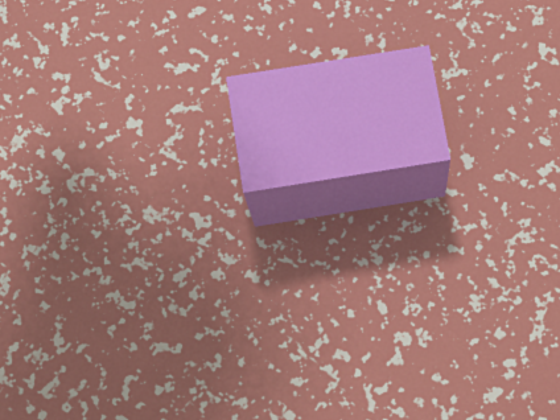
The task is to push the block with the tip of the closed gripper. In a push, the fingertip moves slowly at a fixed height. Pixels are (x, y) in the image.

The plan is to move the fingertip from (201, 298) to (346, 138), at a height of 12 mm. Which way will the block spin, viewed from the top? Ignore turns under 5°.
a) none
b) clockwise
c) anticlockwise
b
